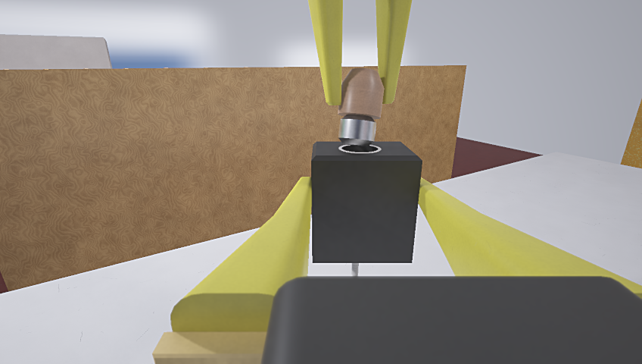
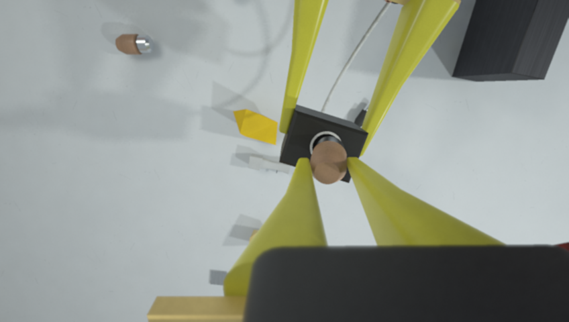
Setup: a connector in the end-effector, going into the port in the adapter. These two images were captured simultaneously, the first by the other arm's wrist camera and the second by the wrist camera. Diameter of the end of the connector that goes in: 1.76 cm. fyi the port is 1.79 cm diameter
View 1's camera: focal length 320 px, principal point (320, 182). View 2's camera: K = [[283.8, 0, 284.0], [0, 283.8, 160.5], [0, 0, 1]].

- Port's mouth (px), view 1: (359, 148)
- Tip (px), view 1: (355, 145)
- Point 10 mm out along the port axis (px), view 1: (360, 128)
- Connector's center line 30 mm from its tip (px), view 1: (362, 82)
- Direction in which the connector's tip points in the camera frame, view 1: [-0.11, 0.99, 0.09]
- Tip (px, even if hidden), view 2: (330, 147)
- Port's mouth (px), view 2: (326, 147)
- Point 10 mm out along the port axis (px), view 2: (327, 151)
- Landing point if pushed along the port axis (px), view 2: (329, 146)
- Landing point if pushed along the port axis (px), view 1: (355, 148)
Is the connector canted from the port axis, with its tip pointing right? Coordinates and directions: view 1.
No
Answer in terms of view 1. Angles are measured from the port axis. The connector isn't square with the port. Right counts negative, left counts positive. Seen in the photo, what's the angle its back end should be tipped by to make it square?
5°
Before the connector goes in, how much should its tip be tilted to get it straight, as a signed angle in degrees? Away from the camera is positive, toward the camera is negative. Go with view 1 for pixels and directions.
+14°
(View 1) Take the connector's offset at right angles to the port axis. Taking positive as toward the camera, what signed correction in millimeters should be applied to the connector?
-1.2 mm
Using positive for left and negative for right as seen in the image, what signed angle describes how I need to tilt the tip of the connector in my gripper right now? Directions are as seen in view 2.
10°
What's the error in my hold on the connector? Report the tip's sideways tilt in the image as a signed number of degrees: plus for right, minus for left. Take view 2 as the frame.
10°
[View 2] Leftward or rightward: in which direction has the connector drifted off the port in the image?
Rightward
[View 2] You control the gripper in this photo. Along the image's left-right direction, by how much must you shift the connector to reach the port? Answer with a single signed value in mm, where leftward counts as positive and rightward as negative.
+2.5 mm
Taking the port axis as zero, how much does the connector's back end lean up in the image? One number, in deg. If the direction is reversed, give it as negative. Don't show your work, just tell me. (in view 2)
-10
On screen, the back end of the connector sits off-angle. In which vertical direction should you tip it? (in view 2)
Up
